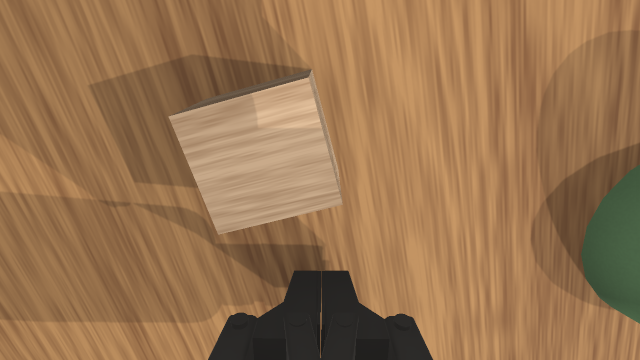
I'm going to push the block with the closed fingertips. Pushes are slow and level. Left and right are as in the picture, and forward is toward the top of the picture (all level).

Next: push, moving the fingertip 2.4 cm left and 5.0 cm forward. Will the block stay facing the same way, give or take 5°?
No.
